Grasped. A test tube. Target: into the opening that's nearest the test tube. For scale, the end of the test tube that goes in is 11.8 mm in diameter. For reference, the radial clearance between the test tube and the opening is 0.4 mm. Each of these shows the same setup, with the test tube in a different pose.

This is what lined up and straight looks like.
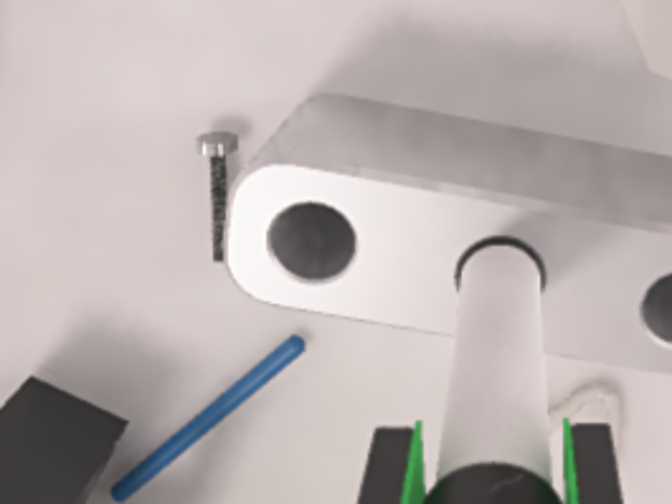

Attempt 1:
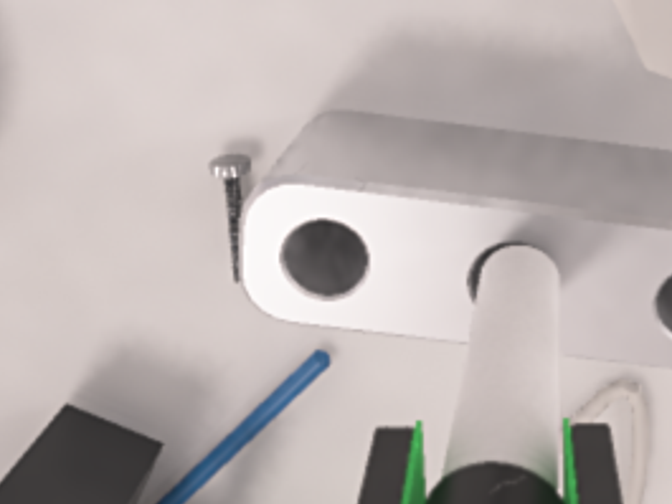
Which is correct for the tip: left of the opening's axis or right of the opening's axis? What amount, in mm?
Right, 1.1 mm

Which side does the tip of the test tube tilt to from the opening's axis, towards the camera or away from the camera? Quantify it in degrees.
0 degrees

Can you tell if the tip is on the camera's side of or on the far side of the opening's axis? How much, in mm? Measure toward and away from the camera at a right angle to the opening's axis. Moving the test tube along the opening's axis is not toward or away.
Camera's side, 1.3 mm
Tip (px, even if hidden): (520, 278)
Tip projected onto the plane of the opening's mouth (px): (520, 275)
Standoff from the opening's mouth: 0.8 mm

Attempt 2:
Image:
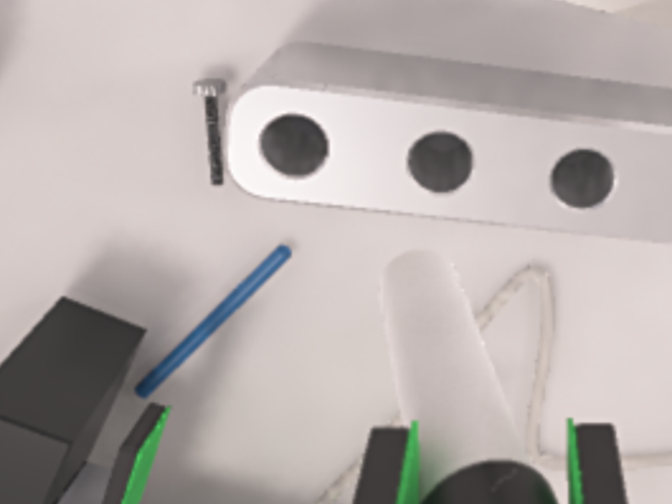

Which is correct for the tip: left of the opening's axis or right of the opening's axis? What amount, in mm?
Left, 2.3 mm

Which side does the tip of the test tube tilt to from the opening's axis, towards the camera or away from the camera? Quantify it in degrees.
Away, 1 degree

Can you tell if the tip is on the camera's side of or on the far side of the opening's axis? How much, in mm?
Far side, 2.9 mm
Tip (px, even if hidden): (417, 282)
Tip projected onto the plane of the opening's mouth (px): (428, 177)
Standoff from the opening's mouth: 41.6 mm

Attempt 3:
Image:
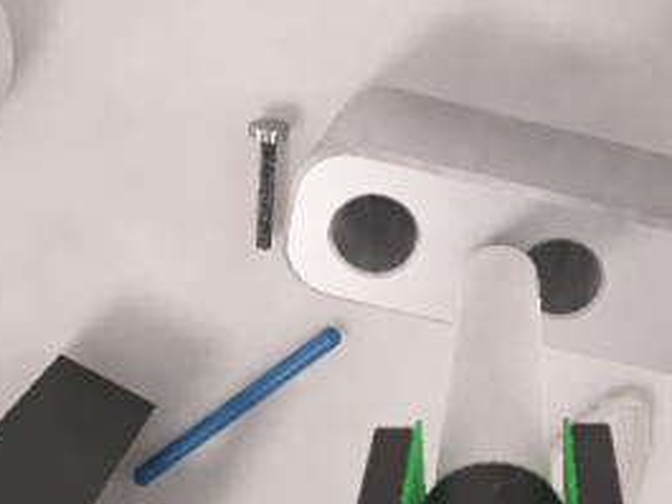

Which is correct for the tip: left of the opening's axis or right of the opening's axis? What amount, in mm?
Left, 9.1 mm

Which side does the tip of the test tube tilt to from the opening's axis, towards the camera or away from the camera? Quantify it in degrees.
0 degrees

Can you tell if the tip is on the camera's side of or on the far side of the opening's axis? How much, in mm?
Camera's side, 0.7 mm
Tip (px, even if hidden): (498, 278)
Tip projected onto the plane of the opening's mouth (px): (498, 277)
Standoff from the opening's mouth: 0.2 mm

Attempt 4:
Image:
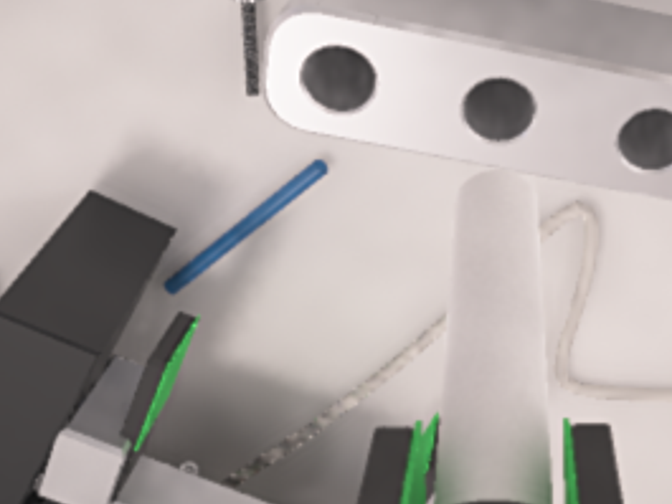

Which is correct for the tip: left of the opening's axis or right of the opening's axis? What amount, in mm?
0.0 mm

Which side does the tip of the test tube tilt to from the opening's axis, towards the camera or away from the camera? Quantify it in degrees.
Towards, 9 degrees

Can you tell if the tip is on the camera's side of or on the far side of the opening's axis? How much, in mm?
Camera's side, 2.3 mm
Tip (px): (496, 198)
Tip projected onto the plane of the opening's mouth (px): (499, 100)
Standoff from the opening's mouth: 30.6 mm

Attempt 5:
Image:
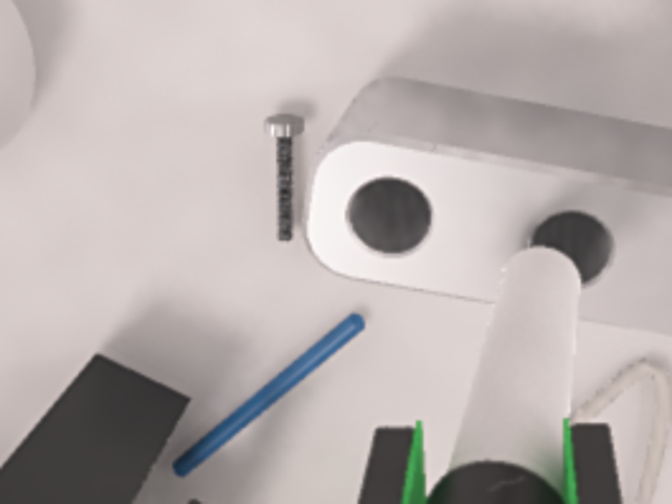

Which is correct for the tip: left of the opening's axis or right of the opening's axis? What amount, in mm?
Left, 4.9 mm

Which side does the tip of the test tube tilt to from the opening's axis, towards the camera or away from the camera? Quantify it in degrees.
Away, 1 degree

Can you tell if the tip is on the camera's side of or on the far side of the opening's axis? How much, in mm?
Far side, 1.4 mm
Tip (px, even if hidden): (541, 280)
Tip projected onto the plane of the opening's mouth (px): (540, 261)
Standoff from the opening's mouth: 5.8 mm
